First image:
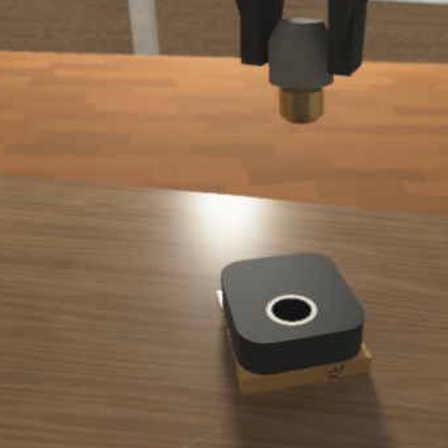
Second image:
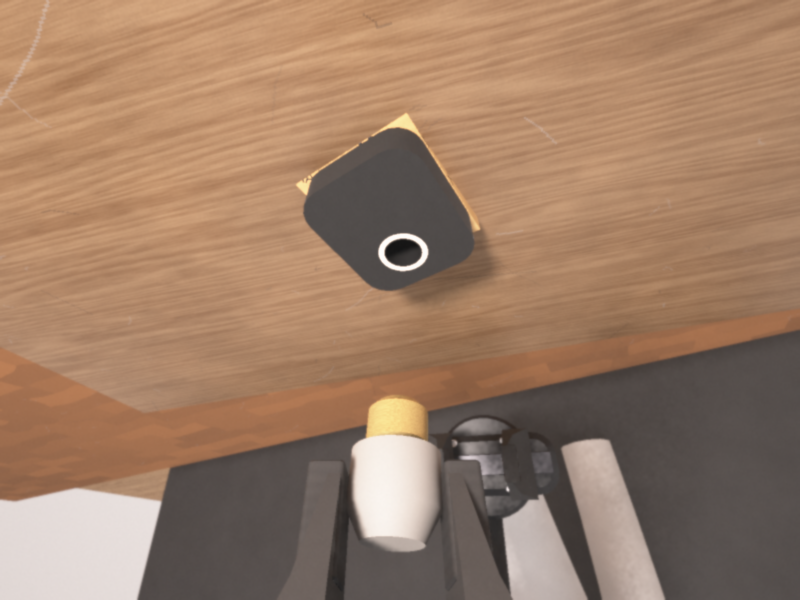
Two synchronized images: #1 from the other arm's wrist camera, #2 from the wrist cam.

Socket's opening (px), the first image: x=291, y=309
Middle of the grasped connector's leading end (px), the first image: x=301, y=119
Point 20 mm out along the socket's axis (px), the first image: x=292, y=269
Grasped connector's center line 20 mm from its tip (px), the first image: x=301, y=64
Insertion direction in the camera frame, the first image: [-0.04, 0.88, 0.48]
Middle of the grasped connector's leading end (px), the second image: x=398, y=405
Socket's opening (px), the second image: x=403, y=252
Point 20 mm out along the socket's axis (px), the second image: x=403, y=286
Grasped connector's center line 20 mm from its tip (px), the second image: x=395, y=477
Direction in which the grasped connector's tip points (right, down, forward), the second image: [0.05, -0.73, 0.68]
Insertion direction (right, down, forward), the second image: [0.01, -0.74, 0.68]
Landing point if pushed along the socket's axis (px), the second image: x=399, y=231
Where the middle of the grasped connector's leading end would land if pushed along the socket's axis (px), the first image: x=296, y=293
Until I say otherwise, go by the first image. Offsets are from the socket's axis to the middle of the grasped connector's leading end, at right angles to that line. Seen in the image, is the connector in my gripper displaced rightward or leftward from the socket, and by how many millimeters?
Rightward, 1.7 mm
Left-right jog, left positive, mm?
1.7 mm
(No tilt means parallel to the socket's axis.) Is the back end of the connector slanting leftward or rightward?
It slants leftward.
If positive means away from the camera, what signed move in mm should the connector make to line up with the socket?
-12.2 mm
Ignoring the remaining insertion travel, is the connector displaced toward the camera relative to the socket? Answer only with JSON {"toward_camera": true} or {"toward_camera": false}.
{"toward_camera": false}
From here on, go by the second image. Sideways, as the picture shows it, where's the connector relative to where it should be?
Too far left
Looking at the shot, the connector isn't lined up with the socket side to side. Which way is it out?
Left
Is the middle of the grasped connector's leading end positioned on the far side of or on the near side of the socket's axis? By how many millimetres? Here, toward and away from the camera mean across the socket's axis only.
12.2 mm to the near side
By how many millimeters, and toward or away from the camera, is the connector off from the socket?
12.2 mm toward the camera.
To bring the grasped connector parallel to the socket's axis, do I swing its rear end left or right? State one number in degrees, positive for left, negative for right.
-2
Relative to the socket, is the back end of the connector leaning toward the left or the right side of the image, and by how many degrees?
Toward the left side, 2 degrees
